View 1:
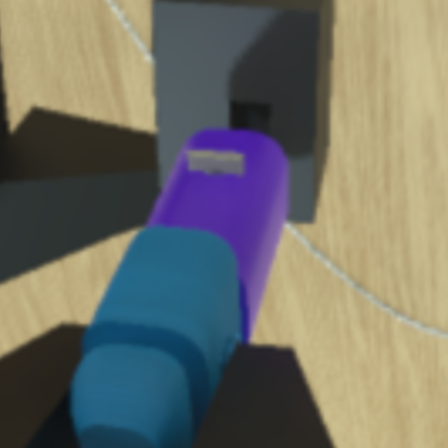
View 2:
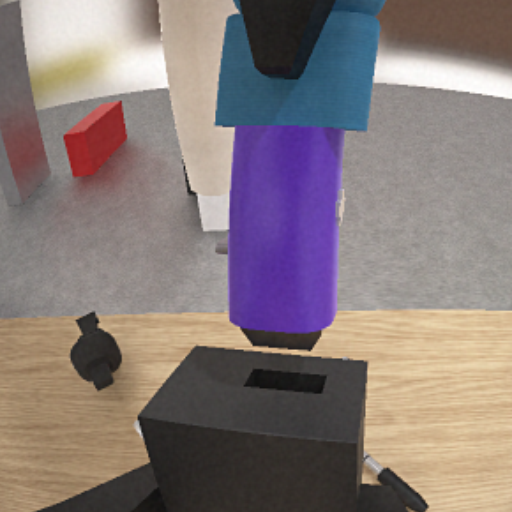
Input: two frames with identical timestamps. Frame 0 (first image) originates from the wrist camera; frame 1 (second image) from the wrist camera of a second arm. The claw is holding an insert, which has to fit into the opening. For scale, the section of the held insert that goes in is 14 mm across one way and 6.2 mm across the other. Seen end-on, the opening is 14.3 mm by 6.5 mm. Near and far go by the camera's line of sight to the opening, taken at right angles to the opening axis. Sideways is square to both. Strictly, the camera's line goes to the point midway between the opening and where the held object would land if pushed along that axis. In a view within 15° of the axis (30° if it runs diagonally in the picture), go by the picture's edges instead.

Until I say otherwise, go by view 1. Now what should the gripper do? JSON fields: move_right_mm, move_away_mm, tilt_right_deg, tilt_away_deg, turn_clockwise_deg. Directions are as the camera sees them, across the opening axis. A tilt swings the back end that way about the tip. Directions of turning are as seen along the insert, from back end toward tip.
{"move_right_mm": 0.0, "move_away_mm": 0.0, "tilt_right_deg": 0, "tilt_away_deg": 0, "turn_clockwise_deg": 0}

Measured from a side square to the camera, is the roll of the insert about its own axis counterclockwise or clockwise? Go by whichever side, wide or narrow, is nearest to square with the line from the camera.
Counterclockwise
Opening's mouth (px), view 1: [250, 143]
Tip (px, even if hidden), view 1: [241, 165]
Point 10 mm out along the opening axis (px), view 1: [238, 173]
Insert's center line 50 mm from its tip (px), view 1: [158, 396]
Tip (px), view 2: [284, 342]
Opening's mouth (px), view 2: [285, 380]
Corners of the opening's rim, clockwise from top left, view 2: [253, 368], [327, 375], [321, 394], [243, 386]
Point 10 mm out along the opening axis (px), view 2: [284, 330]
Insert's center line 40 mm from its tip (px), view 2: [294, 99]
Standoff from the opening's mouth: 7.6 mm
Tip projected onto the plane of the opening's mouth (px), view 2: [285, 380]
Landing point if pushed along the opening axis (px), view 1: [250, 143]

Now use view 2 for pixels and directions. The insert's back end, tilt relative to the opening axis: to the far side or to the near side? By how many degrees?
0°
